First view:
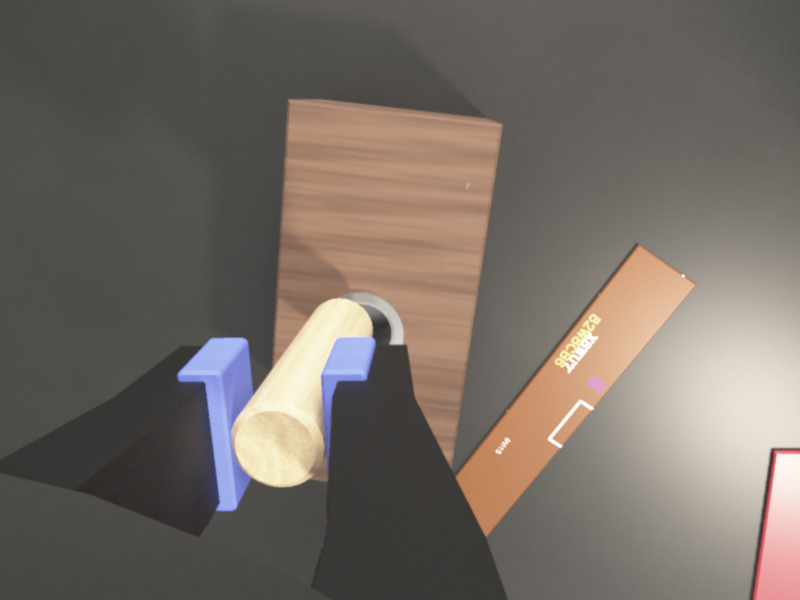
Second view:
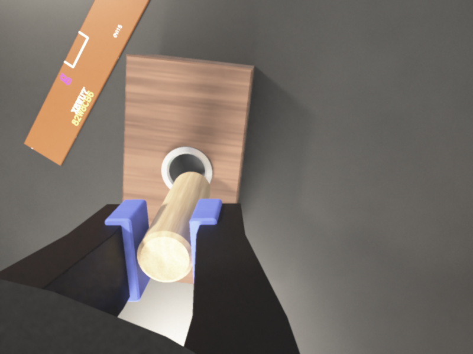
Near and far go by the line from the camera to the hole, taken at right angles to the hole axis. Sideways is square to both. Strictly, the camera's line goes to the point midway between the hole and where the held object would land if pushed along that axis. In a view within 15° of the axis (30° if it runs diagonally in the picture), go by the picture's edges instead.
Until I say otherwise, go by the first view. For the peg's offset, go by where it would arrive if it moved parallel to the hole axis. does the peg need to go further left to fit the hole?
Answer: no
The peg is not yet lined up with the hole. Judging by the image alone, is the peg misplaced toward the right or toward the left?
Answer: Toward the left
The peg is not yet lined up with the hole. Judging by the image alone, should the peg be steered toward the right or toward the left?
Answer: Toward the right
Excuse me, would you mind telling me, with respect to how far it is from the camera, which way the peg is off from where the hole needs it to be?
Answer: Too near the camera
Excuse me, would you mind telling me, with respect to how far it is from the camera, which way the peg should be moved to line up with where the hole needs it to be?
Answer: Farther from the camera
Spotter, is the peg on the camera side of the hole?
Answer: Yes
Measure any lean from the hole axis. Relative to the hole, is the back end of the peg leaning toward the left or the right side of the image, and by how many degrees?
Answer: Toward the left side, 2.1 degrees
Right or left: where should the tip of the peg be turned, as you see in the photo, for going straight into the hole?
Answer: left
